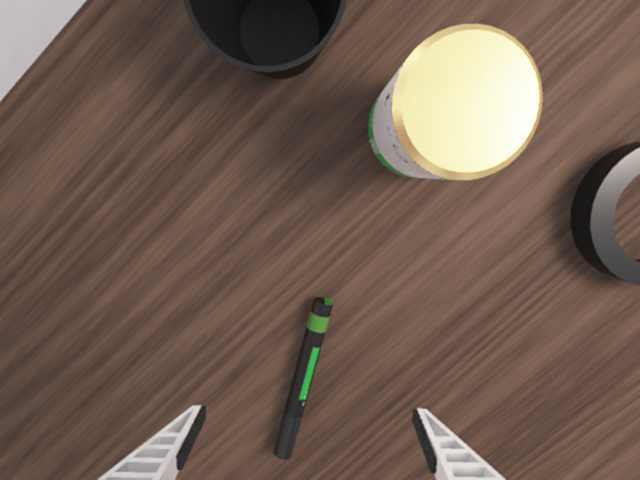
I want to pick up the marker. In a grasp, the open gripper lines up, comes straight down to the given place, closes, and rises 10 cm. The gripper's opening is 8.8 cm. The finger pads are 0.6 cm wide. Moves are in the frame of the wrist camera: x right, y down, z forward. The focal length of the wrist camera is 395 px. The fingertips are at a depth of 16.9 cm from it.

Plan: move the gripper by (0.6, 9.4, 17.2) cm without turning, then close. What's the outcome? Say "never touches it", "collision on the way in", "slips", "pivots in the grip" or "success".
success
